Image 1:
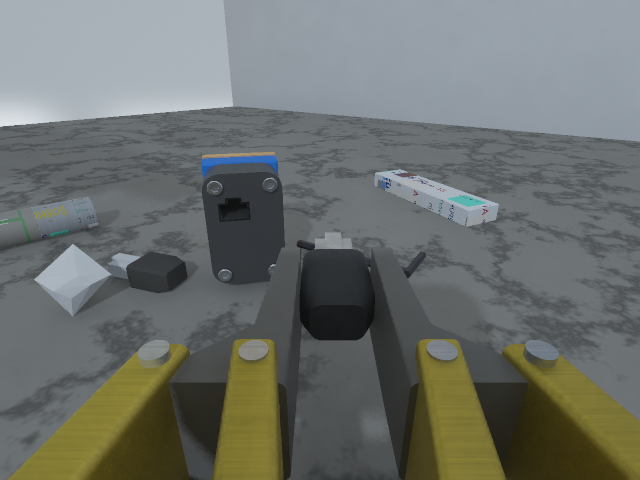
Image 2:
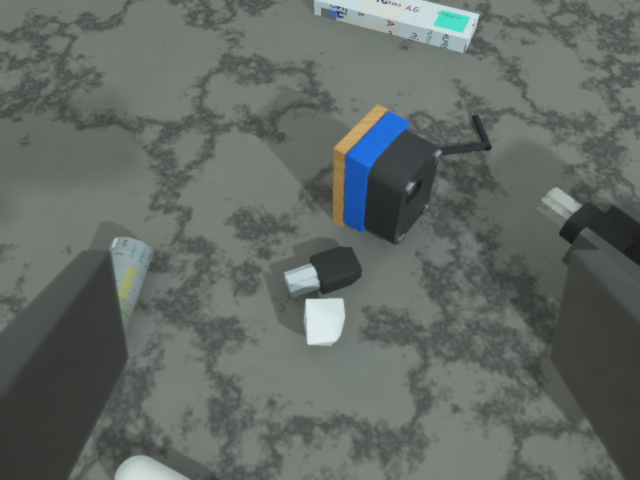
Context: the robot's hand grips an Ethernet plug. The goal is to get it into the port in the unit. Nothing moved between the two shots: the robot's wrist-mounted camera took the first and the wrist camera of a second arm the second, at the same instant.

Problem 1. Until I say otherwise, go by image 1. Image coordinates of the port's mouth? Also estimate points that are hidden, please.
(234, 211)

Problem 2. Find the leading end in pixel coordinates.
(332, 247)

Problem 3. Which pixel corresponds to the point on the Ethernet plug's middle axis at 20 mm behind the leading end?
(334, 278)

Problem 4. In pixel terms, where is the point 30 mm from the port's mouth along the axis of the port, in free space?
(235, 239)

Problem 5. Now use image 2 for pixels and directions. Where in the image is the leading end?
(546, 197)

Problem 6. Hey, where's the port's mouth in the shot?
(414, 192)

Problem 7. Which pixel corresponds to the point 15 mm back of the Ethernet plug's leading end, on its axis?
(573, 217)

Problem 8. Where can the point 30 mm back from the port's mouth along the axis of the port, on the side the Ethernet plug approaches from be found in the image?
(470, 223)

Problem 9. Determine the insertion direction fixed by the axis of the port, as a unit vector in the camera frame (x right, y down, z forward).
[-0.79, -0.50, 0.35]

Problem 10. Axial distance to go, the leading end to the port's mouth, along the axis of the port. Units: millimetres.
51.5 mm

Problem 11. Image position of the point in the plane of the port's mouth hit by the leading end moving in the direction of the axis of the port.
(449, 147)

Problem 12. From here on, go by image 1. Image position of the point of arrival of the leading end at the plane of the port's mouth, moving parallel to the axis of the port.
(304, 199)

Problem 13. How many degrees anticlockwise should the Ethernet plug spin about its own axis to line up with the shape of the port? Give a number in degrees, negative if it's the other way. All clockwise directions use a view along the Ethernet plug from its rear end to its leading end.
0

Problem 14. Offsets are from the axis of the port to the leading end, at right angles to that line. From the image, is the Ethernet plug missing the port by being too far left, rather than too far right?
No

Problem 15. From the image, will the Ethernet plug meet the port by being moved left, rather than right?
Yes

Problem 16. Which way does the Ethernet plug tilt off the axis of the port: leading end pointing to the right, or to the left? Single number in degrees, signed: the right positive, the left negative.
12

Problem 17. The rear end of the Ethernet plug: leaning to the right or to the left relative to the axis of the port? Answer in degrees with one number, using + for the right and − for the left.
-12

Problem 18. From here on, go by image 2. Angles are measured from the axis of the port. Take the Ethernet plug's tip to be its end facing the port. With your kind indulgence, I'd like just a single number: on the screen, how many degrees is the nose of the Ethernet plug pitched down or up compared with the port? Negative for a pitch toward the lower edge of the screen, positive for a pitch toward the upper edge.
+10°
